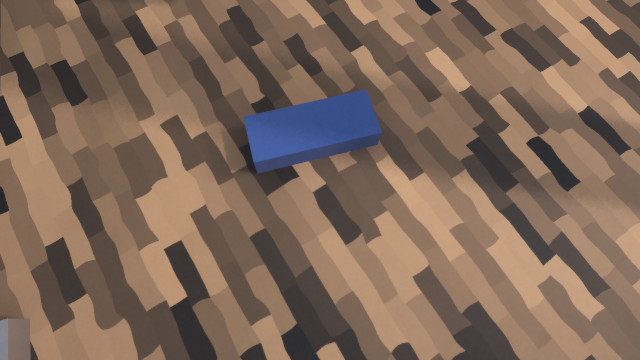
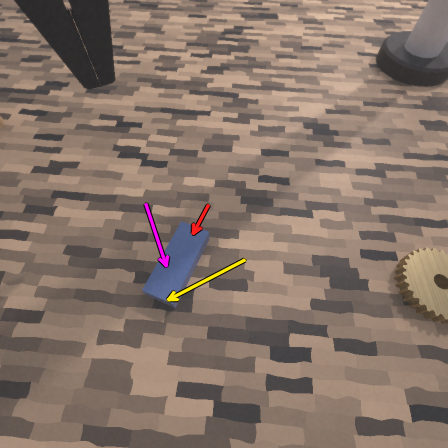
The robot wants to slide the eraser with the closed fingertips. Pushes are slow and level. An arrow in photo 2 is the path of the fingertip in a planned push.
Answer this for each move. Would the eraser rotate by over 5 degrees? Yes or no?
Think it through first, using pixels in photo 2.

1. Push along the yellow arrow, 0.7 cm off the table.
Center of mass: (178, 262)
Path: (244, 260) to (168, 299)
Looking along the push, its line passes 2.2 cm left of the center of mass.
Pushing on the left turns it clockwise.
Answer: Yes
